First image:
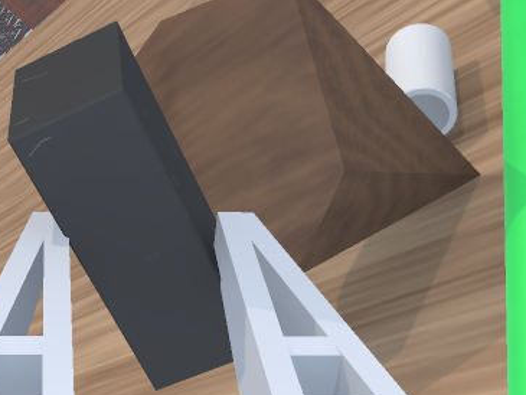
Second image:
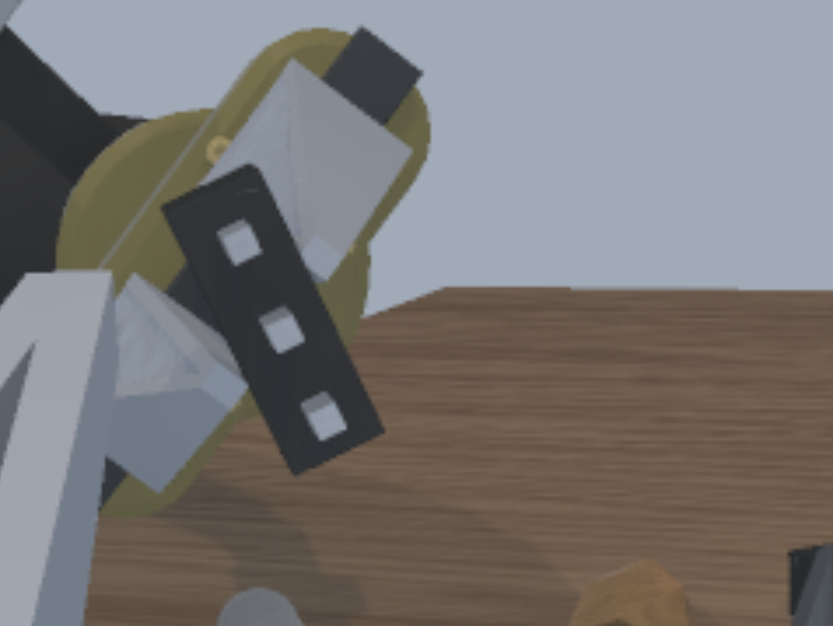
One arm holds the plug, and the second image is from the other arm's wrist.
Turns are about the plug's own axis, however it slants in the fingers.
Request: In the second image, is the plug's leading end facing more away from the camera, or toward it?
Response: toward

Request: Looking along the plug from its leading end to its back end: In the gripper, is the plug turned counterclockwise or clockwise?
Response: clockwise

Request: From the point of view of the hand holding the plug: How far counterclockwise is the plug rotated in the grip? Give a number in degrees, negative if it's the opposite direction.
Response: 28
